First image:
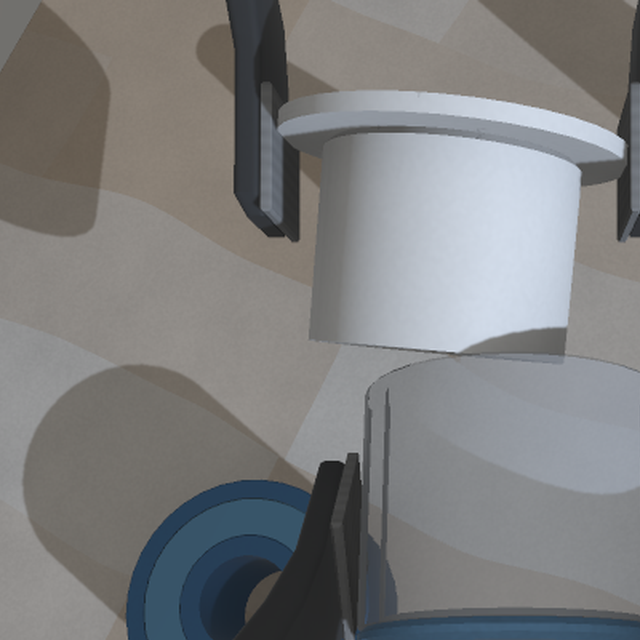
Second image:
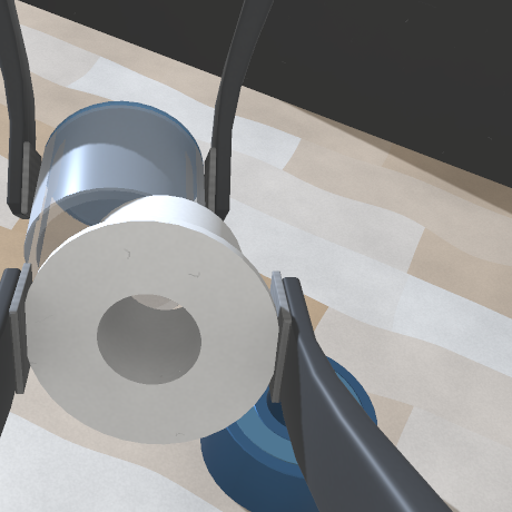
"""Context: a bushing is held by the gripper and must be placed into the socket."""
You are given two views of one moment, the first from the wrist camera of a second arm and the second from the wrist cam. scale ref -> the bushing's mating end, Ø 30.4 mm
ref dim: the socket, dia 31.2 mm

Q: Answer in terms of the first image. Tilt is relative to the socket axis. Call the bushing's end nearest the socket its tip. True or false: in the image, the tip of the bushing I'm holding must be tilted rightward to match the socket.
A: True
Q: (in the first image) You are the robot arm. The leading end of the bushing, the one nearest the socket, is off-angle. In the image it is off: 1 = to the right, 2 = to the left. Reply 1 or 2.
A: 2
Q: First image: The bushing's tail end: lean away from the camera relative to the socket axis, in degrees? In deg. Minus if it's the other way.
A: -19
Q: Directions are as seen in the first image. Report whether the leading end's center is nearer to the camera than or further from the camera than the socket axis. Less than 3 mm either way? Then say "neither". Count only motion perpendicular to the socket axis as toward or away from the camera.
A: neither
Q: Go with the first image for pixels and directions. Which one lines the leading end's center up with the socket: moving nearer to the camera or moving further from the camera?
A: further
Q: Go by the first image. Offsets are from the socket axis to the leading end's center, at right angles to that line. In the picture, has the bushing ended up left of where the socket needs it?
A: Yes
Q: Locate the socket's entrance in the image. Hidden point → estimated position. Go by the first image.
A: [515, 399]
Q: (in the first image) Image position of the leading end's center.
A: [437, 352]
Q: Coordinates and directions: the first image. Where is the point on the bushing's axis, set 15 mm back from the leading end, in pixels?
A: [448, 225]
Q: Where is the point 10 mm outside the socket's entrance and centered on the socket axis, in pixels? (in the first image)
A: [515, 321]
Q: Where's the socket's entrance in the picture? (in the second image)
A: [115, 261]
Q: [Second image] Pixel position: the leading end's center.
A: [163, 271]
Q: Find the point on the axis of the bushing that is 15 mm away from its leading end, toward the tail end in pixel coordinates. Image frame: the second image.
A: [155, 309]
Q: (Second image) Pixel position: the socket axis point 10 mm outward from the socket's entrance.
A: [112, 298]
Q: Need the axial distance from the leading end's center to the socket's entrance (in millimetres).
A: 5.1
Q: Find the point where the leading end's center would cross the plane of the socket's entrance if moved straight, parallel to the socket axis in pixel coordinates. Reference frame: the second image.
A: [163, 252]
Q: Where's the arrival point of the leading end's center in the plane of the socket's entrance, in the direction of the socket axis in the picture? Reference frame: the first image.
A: [436, 393]
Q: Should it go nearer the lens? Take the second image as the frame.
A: No
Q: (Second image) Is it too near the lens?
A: Yes
